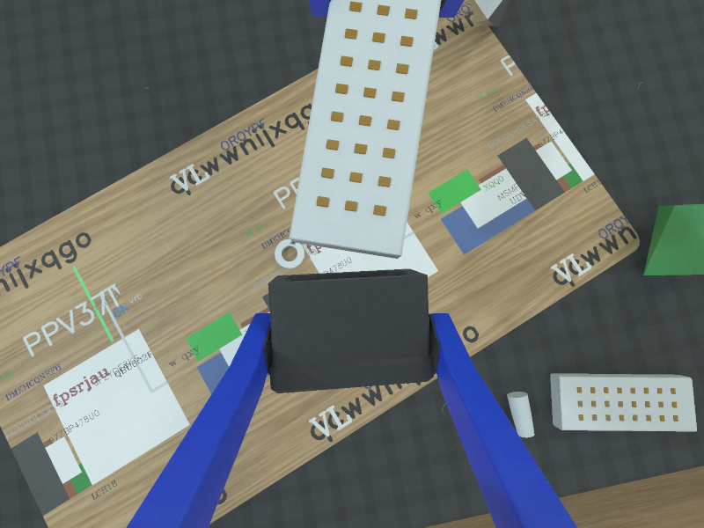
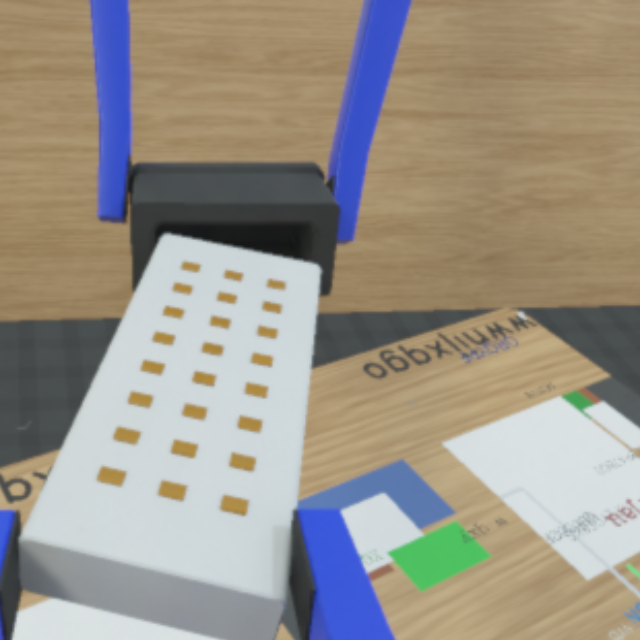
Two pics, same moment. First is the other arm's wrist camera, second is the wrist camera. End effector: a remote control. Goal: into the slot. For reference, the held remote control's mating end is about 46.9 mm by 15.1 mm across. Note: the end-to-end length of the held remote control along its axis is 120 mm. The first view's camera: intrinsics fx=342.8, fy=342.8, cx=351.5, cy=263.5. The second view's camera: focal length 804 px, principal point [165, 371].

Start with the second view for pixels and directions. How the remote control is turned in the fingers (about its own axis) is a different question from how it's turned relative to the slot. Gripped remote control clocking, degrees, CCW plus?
-7°
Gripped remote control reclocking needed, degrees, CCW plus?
+7°
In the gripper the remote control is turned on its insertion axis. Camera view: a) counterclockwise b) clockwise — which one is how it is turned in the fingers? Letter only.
b
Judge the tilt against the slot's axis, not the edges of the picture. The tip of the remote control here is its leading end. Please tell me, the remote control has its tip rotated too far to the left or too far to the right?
Too far to the right.
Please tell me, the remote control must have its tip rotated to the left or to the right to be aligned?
To the left.
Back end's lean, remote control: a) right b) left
b
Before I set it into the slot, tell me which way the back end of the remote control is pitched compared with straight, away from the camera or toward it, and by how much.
Away from the camera by 3°
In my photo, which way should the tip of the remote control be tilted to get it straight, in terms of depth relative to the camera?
Away from the camera
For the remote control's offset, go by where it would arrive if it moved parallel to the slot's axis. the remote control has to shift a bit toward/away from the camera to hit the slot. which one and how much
toward, 1.9 mm
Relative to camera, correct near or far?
Near
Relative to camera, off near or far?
Far
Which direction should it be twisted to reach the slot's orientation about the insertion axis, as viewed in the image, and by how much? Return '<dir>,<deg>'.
counterclockwise,7
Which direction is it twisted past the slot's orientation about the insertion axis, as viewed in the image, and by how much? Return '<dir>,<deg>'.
clockwise,7
